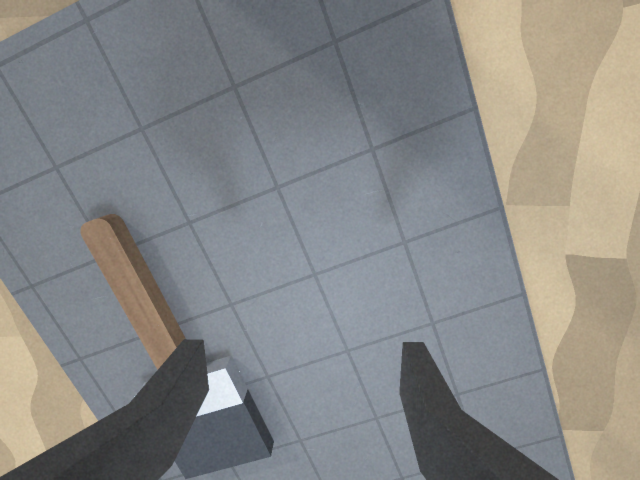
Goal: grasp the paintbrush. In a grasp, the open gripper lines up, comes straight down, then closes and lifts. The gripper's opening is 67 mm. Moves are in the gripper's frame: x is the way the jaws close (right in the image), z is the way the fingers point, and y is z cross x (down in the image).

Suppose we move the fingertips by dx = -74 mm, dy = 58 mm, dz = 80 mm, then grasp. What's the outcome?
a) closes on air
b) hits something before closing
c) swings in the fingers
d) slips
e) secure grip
e

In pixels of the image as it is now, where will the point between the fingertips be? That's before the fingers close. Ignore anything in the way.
(195, 364)

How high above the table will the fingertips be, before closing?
6 mm

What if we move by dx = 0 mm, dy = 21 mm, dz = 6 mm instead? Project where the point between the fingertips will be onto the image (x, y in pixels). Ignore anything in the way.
(306, 406)

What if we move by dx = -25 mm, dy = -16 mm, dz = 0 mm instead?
(227, 323)

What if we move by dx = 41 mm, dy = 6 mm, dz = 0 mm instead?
(421, 385)
